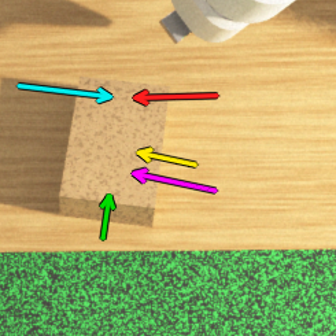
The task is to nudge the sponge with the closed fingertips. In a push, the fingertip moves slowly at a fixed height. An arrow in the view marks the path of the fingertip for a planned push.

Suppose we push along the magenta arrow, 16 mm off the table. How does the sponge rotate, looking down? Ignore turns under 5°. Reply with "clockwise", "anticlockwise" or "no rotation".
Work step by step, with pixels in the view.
The push goes from (214, 190) to (134, 173).
In the view, it goes mostly left.
The center of mass is at (115, 150).
The push's line passes below the center of mass.
Pushing left, below the center of mass, turns it clockwise.
Answer: clockwise
